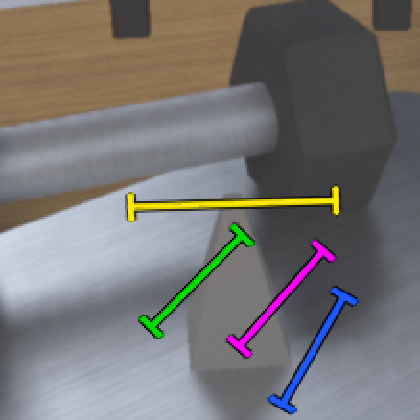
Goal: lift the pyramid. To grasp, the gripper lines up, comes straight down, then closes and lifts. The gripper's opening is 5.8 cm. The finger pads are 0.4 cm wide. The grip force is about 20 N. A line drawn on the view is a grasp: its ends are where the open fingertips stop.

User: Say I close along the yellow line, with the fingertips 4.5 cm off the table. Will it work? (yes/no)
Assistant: yes
